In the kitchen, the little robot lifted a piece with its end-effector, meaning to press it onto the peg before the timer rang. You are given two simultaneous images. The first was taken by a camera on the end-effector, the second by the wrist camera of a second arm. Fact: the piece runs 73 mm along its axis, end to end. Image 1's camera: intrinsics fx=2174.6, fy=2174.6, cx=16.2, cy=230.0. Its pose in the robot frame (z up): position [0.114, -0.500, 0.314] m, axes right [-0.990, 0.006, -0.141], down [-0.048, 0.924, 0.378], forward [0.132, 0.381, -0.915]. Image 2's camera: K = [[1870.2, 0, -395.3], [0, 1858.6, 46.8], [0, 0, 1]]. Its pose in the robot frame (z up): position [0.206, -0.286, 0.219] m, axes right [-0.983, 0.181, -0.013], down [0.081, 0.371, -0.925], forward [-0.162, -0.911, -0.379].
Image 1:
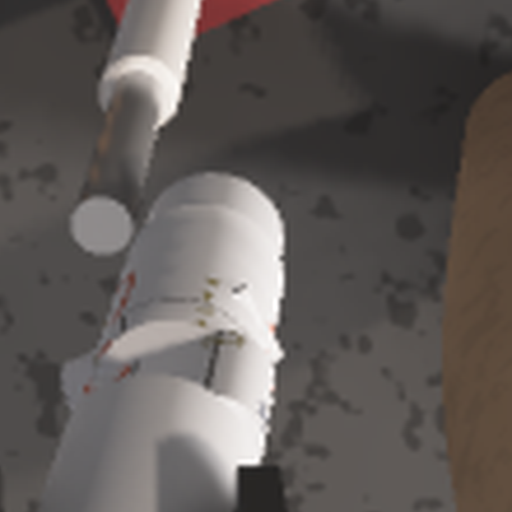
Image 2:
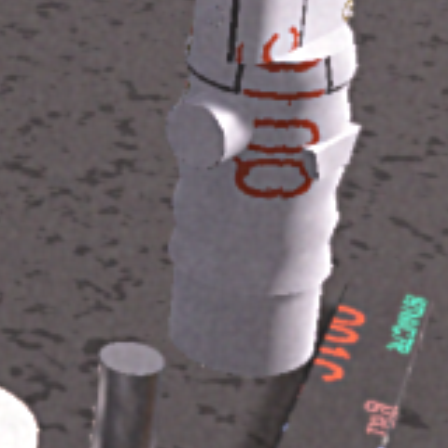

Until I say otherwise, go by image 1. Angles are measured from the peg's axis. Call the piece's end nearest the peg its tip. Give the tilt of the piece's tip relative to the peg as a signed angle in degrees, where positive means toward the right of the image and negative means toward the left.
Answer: +2°

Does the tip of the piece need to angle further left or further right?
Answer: Further left

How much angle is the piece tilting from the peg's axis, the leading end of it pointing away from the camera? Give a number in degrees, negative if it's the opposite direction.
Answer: -2

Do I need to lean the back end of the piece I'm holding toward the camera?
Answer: Yes.

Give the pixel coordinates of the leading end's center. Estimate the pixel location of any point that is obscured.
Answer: (214,235)

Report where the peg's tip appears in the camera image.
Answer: (101,226)

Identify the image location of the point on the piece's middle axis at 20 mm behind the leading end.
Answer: (190,330)

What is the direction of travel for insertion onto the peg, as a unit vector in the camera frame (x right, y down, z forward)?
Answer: [0.14, -0.38, 0.91]

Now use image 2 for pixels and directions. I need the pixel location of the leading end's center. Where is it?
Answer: (240,339)

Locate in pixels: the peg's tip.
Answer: (131,358)

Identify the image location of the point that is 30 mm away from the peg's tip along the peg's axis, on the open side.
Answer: (164,56)

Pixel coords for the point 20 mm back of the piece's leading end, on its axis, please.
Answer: (259,147)

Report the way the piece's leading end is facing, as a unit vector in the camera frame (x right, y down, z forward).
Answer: [0.05, 0.91, 0.41]

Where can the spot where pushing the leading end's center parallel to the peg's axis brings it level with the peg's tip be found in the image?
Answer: (239,346)

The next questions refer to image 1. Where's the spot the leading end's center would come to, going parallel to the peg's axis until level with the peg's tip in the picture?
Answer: (214,232)
